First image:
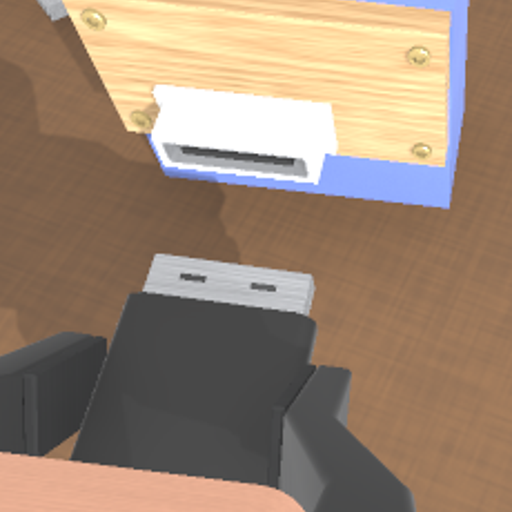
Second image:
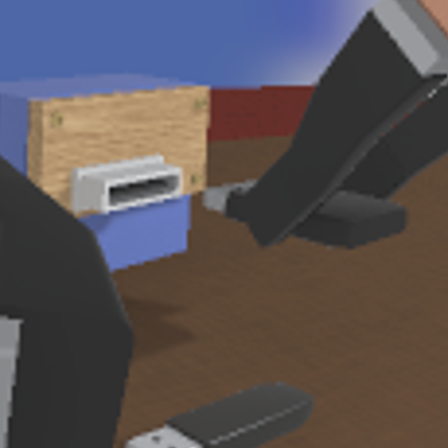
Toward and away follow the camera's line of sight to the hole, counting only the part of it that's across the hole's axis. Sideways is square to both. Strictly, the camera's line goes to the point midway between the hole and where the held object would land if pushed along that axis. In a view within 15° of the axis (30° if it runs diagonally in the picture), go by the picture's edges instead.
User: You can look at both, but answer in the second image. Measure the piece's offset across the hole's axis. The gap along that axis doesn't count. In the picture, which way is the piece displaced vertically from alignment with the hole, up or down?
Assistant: Up
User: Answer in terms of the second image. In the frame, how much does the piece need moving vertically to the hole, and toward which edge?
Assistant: 6.9 mm, toward the bottom edge
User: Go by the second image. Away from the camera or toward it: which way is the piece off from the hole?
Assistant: away
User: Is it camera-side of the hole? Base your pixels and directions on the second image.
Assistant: No.
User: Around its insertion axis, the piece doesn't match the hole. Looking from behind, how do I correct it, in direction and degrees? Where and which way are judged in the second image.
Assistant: Counter-clockwise by 2°
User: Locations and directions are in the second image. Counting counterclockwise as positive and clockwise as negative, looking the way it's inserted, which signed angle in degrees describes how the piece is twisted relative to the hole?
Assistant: -2°
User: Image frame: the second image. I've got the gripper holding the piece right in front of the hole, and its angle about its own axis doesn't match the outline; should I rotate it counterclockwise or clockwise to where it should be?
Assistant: Rotate it 2° counterclockwise.
